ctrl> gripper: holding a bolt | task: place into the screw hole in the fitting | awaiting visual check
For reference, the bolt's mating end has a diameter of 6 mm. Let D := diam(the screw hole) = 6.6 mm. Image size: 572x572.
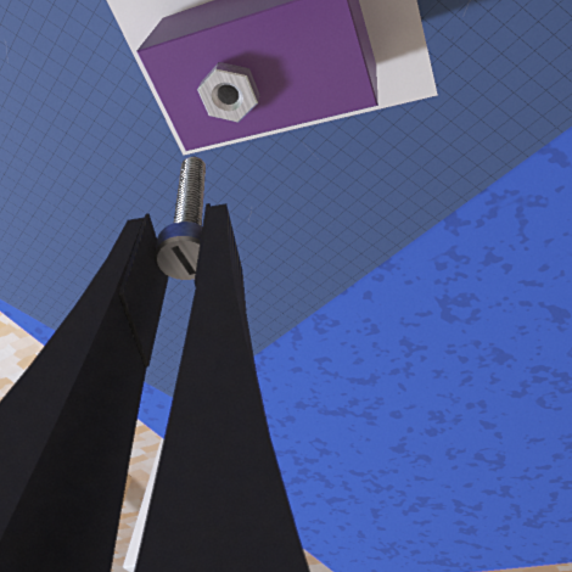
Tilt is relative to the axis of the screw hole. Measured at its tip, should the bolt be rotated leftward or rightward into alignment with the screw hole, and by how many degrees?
Rightward, 9.5°
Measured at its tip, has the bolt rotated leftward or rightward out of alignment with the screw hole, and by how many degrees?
Leftward, 9.5°
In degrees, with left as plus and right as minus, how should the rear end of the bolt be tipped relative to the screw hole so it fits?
+9.5°
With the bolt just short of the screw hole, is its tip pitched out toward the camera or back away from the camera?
Back away from the camera
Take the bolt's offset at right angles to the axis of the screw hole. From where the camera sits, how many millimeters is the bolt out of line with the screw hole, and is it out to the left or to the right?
1.1 mm, to the left
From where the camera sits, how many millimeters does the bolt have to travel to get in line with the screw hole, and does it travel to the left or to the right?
1.1 mm, to the right
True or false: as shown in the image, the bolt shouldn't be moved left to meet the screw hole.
True
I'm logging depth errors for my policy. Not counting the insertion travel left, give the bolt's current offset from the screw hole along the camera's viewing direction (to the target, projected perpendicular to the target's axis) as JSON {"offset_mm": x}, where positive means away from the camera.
{"offset_mm": -0.9}
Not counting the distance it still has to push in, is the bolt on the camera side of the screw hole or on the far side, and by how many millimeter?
On the camera side, 0.9 mm.
